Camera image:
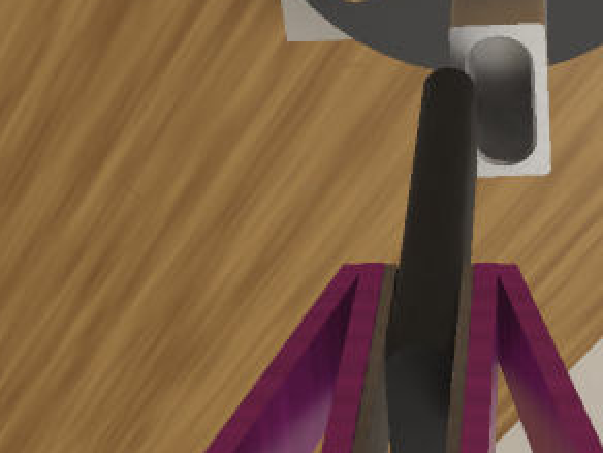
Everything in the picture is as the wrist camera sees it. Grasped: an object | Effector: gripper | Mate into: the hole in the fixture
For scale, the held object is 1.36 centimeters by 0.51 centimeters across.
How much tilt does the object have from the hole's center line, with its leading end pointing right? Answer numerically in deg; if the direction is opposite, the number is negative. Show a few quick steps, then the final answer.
Leading end at (450, 126)
30 mm back along its center line: (430, 328)
If it were straight, that would be at (434, 333)
The difference has a component of 4.5 px left
At about 12.43 px/mm, that's 4.5 / 12.43 = 0.4 mm
Its tail end leans asin(0.4 / 30) = 1° that way, so its leading end points right
Answer: 1
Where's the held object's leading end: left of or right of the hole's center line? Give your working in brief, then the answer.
Leading end at (450, 126), hole at (501, 103)
Gap along the axis ≈ 1.4 mm
Pushed straight in, it lands at (451, 119)
Its miss has a component of 49.3 px left
Scale that way ≈ 10.13 px/mm
Offset = 49.3 / 10.13 = 4.9 mm
Answer: left
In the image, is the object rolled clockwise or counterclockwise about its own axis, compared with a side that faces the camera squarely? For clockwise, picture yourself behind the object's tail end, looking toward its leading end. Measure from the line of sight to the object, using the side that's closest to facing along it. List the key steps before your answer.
Across its leading end, its midline runs from (424, 126) to (476, 127)
Square to the camera, that would run from (424, 124) to (476, 129)
So it's rolled about 7° counterclockwise
Answer: counterclockwise
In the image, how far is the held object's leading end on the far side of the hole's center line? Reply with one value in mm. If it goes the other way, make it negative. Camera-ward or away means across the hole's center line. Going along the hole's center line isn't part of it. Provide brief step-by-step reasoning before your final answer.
Leading end at (450, 126), hole at (501, 103)
Gap along the axis ≈ 1.4 mm
Pushed straight in, it lands at (451, 119)
Its miss has a component of 18.5 px away from the camera
Scale that way ≈ 8.49 px/mm
Offset = 18.5 / 8.49 = 2.2 mm
Answer: 2.2
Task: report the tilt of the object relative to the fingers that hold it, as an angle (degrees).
6
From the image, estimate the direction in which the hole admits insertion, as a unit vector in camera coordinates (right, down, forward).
[-0.01, -0.53, 0.85]
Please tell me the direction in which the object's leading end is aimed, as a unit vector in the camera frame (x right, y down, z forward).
[0.00, -0.51, 0.86]
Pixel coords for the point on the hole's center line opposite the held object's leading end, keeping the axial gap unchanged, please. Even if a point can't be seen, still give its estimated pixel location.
(501, 110)
